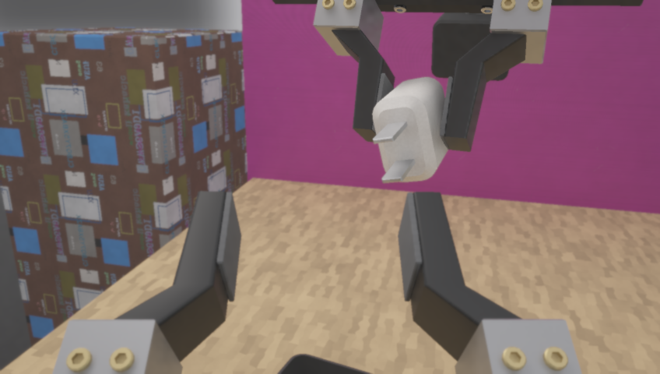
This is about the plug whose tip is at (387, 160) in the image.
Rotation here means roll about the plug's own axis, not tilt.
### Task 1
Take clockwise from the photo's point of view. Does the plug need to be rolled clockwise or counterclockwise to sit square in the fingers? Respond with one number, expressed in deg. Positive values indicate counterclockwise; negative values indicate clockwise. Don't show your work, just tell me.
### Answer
-13
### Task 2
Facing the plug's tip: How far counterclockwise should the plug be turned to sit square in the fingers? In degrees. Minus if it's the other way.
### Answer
-13
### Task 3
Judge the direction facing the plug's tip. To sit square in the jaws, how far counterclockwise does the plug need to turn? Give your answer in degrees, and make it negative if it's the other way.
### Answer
-13
